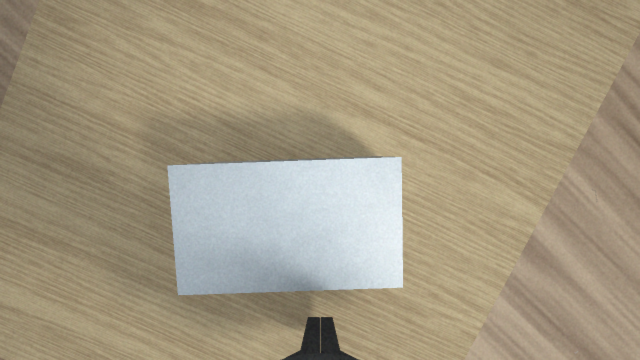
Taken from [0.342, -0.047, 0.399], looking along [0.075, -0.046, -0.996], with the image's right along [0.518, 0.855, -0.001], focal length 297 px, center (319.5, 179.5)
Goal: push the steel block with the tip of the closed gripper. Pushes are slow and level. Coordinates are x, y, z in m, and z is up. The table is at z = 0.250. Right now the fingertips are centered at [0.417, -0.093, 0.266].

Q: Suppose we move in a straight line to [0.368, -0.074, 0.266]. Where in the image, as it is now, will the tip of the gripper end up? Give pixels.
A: [299, 231]

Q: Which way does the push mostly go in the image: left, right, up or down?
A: up

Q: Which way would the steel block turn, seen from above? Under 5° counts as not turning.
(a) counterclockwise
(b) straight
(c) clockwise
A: b
